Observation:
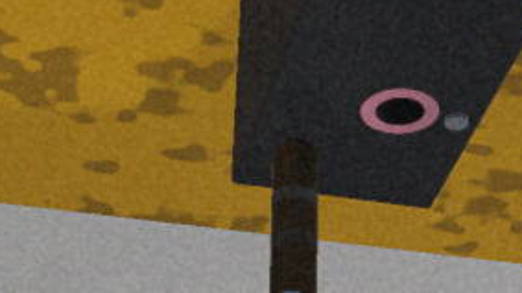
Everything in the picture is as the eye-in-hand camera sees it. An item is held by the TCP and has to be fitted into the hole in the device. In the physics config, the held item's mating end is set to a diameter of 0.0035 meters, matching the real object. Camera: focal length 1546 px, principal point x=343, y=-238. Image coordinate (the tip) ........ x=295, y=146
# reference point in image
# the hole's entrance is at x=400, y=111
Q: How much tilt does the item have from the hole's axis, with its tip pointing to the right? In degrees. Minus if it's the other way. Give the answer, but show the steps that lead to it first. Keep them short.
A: Tip at x=295, y=146
10 mm back along its center line: x=293, y=269
If it were straight, that would be at x=293, y=266
The difference has a component of 0.1 px to the left
At about 13.73 px/mm, that's 0.1 / 13.73 = 0.0 mm
Its rear end leans asin(0.0 / 10) = 0° that way
So: 0
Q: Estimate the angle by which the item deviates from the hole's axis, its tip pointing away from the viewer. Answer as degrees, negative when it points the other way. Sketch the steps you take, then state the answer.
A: If it were straight, the item would be seen about 58° from end-on
It's seen about 61° from end-on
Its rear end leans 61 - 58 = 3° away from the viewer, so its tip points toward the viewer
So: -3
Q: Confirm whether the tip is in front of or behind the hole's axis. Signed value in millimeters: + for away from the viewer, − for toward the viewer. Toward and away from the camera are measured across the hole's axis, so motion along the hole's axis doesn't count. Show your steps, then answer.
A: Tip at x=295, y=146, hole at x=400, y=111
Gap along the axis ≈ 6.4 mm
Pushed straight in, it lands at x=296, y=77
Its miss has a component of 34.6 px toward the viewer
Scale that way ≈ 7.01 px/mm
Offset = 34.6 / 7.01 = 4.9 mm
So: -4.9
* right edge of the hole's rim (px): x=425, y=110
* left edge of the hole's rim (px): x=374, y=111
